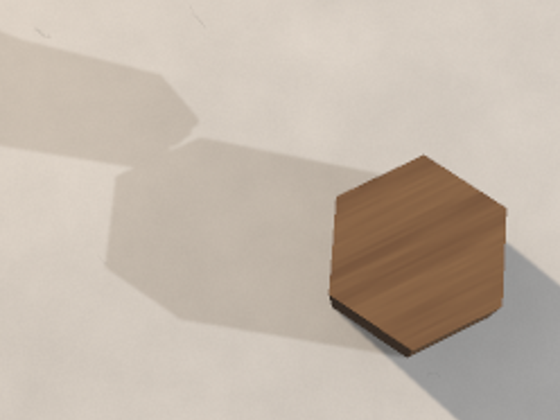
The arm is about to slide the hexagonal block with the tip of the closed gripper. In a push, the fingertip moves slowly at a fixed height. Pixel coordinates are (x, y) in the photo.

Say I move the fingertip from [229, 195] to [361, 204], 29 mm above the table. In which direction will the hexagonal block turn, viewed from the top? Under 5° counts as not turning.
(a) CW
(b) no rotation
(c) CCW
a
